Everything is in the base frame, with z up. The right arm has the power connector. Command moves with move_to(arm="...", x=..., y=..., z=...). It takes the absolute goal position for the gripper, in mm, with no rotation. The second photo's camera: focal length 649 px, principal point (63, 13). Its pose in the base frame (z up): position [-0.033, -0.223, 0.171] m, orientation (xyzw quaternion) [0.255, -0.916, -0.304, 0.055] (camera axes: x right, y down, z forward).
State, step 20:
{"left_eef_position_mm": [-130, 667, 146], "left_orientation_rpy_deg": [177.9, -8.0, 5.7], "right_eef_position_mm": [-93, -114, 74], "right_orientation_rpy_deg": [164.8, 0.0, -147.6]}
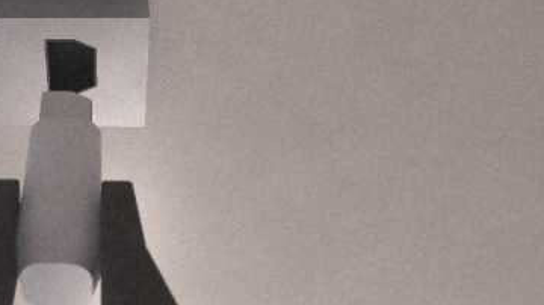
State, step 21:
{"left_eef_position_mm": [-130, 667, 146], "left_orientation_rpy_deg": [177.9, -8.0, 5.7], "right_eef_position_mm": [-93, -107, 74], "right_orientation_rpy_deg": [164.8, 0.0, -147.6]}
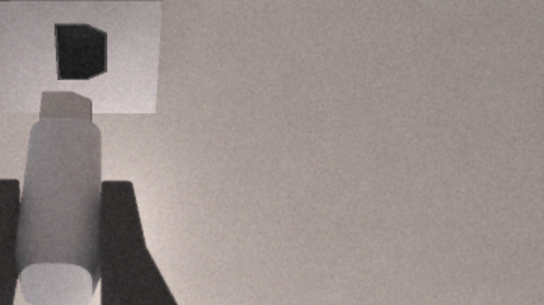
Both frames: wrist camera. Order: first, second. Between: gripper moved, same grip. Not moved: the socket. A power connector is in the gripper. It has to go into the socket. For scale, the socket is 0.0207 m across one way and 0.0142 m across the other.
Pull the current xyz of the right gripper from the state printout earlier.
[-93, -107, 74]
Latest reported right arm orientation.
[164.8, 0.0, -147.6]
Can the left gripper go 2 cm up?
move_to(arm="left", x=-130, y=667, z=166)
